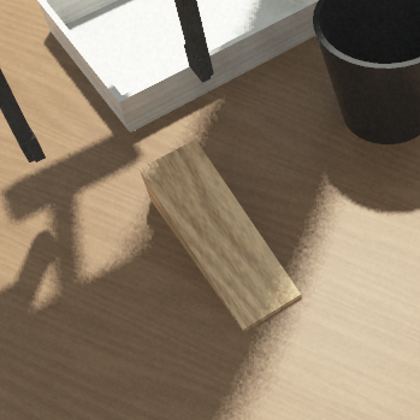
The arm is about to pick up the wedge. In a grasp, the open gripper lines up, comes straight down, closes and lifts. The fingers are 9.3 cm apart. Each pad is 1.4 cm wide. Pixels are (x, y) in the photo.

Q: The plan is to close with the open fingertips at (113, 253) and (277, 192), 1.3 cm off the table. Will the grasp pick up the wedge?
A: Yes.
